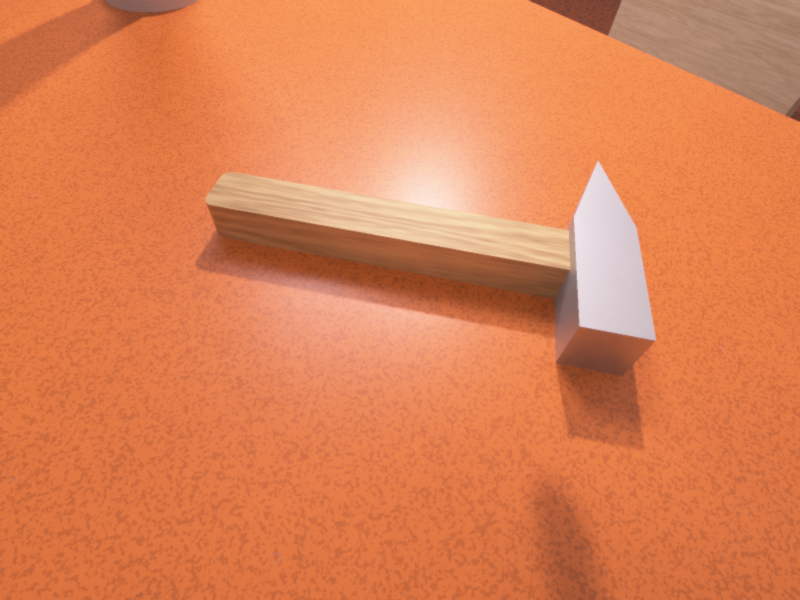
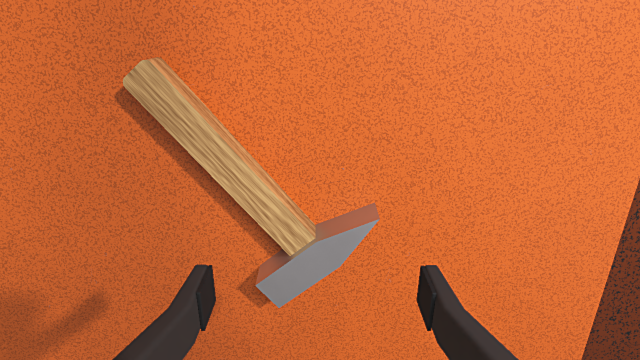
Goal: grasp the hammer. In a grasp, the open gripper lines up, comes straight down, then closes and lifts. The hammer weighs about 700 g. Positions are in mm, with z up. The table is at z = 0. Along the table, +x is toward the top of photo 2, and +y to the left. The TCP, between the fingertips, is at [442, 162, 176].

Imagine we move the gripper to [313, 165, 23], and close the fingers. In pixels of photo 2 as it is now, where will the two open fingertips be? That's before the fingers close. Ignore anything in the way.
[269, 299] and [359, 299]

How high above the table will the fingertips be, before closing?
23 mm

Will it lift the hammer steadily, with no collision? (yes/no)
no
